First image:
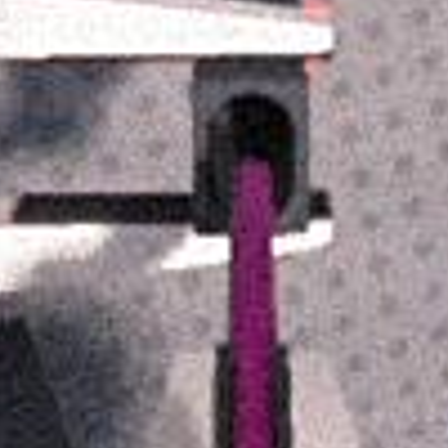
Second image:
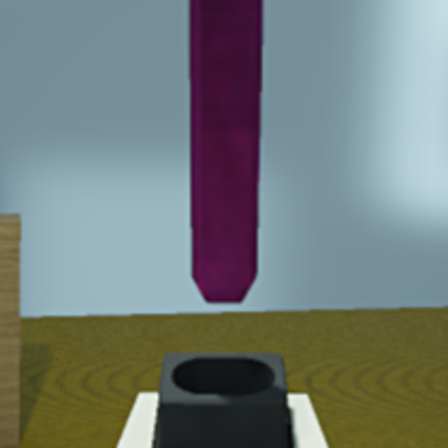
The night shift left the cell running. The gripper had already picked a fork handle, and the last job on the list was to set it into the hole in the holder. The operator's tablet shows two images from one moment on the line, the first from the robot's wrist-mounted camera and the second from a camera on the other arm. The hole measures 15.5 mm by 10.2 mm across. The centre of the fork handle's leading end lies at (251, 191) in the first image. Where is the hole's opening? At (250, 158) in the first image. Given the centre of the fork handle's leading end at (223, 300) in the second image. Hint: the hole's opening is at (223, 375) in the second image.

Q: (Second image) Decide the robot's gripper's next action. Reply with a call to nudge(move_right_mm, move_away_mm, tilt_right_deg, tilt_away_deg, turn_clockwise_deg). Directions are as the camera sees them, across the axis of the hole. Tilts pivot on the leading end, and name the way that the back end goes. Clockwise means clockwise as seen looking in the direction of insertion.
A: nudge(0.0, 0.0, 0, 0, 0)

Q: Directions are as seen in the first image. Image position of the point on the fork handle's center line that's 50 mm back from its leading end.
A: (252, 376)

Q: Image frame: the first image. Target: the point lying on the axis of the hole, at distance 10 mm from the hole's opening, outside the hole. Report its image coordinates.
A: (251, 184)

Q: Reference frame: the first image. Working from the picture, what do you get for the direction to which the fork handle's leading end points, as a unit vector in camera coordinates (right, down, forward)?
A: [-0.03, -0.18, 0.98]

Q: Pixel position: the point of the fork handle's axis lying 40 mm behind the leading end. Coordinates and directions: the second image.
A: (226, 21)

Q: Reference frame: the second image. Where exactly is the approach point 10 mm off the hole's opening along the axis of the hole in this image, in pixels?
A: (223, 316)

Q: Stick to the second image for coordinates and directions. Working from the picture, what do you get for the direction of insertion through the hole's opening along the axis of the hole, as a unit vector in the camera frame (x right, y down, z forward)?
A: [-0.01, 0.93, 0.36]

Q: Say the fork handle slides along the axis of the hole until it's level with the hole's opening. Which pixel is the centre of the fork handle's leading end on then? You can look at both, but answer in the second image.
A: (223, 375)

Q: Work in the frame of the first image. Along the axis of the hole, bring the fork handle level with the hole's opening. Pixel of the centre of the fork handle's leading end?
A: (250, 158)
